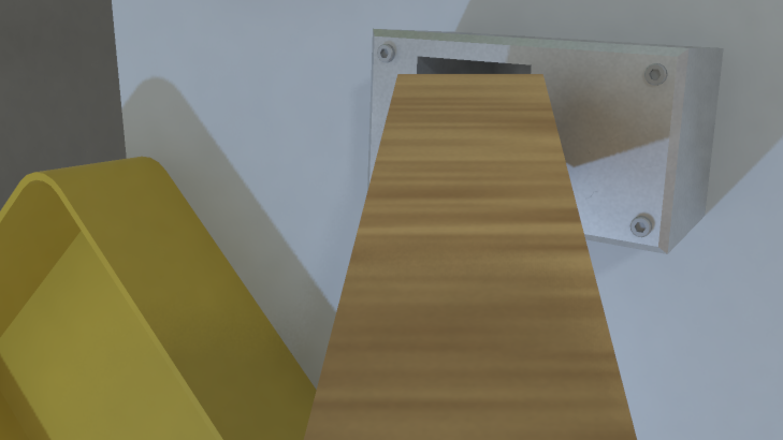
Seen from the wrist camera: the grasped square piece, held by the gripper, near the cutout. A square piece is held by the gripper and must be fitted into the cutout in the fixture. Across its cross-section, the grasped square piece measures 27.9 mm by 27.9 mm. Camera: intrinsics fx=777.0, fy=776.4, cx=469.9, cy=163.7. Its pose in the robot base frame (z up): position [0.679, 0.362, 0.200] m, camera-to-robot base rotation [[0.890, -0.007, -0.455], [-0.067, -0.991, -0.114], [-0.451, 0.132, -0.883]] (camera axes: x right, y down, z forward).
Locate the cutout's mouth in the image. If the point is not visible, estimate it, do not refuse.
[468, 123]
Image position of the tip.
[470, 140]
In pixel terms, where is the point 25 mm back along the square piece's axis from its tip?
[470, 199]
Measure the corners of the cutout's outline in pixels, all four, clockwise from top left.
[417, 56], [531, 65], [522, 194], [412, 176]
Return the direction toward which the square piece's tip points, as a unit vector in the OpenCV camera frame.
[0.00, -0.43, 0.90]
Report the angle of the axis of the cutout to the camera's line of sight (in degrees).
27.4
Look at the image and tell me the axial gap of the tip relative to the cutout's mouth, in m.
0.0187
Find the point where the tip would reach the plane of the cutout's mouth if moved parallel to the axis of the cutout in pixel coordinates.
[508, 131]
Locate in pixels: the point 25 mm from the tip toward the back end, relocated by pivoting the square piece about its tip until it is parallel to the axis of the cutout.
[404, 155]
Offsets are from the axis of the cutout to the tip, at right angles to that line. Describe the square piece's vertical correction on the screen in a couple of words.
Move it up
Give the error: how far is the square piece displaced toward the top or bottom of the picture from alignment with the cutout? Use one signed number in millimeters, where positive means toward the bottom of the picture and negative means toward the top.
+3.5 mm
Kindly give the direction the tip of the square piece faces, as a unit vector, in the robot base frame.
[-0.41, 0.33, -0.85]
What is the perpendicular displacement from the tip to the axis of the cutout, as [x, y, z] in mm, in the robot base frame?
[-9.7, 2.0, 0.0]
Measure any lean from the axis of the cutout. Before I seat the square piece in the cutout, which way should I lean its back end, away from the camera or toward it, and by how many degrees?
Away from the camera, by 22.4 degrees.
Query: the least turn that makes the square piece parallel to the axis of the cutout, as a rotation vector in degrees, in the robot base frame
[-20, -25, 0]
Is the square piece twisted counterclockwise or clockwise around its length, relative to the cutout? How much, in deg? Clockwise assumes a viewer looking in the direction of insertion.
0.5 degrees clockwise
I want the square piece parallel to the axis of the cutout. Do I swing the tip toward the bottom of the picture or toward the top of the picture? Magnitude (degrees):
22.7 degrees down
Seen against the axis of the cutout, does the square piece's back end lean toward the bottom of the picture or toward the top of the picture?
Down
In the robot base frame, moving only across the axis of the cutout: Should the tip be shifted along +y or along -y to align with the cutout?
+y
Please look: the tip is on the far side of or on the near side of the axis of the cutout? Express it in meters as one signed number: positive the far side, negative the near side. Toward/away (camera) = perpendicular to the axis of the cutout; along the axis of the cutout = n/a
-0.0093
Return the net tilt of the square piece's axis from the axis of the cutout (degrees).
31.5
